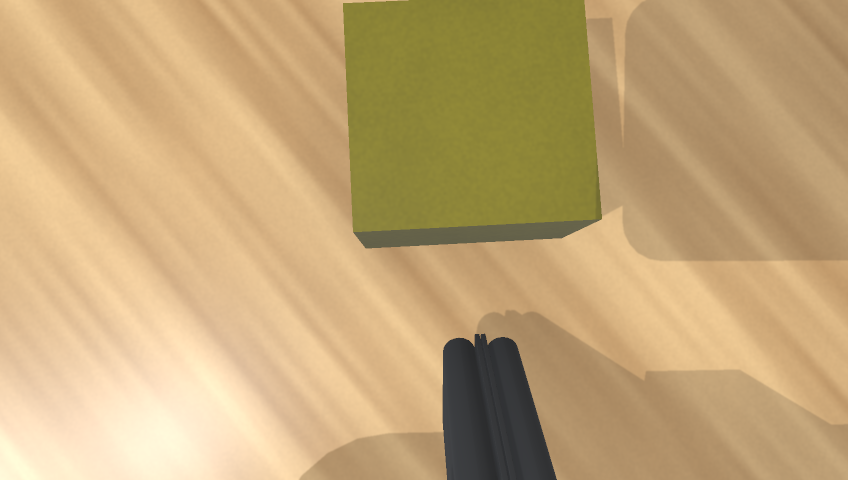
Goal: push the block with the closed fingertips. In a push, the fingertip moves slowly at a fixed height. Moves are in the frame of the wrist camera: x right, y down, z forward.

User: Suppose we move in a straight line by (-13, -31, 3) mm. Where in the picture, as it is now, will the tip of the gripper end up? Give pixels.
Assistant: (392, 184)

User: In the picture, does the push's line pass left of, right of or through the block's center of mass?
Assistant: Left of it

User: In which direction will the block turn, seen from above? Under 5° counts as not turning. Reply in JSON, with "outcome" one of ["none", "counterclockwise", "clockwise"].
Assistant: {"outcome": "clockwise"}
